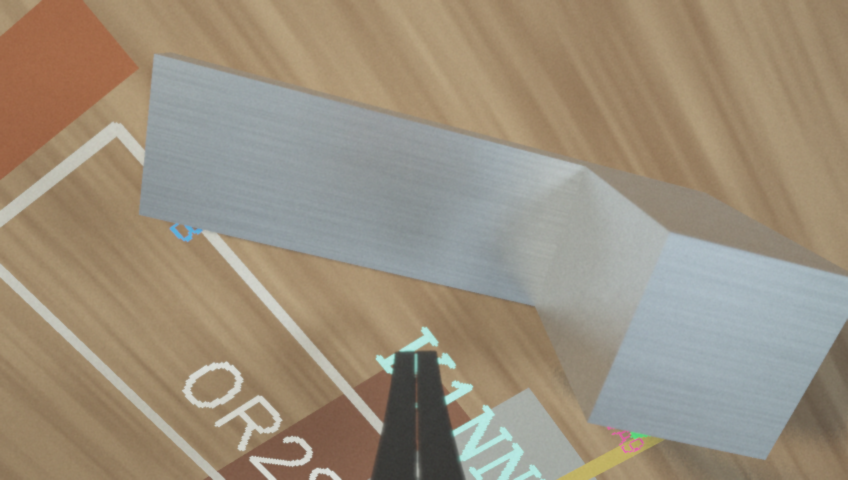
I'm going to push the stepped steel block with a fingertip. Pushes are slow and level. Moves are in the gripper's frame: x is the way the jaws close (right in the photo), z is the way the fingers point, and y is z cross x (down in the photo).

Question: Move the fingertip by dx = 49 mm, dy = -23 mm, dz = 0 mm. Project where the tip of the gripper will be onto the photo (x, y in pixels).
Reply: (643, 264)

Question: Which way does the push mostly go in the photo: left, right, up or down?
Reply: right

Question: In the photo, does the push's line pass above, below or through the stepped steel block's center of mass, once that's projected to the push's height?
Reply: Through it

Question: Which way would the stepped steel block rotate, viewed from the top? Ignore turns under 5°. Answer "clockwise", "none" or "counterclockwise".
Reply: none

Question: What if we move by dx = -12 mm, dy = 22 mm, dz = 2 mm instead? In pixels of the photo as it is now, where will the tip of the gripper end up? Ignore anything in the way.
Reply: (366, 433)
